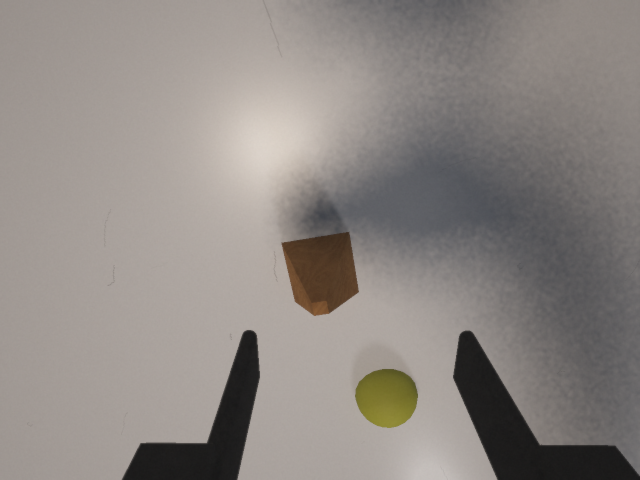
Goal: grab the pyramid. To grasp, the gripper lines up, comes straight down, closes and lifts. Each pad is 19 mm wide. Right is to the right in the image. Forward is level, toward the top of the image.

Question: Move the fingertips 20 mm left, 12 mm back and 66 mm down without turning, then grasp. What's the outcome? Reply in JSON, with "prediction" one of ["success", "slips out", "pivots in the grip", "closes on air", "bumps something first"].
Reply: {"prediction": "success"}

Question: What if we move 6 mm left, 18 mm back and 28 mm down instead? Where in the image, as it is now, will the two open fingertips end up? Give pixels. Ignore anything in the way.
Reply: (258, 347) and (413, 348)

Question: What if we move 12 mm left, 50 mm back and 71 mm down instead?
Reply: (263, 347) and (379, 347)

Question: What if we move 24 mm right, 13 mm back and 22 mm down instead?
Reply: (335, 348) and (499, 348)

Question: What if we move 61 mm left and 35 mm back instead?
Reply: (87, 438) and (264, 439)
